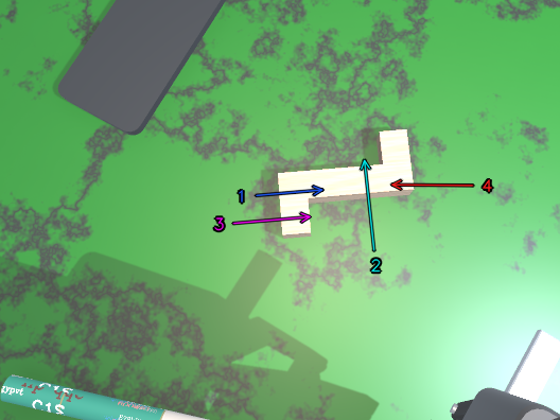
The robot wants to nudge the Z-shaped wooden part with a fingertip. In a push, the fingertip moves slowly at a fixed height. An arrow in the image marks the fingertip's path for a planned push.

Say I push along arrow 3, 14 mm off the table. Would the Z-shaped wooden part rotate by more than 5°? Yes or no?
Yes
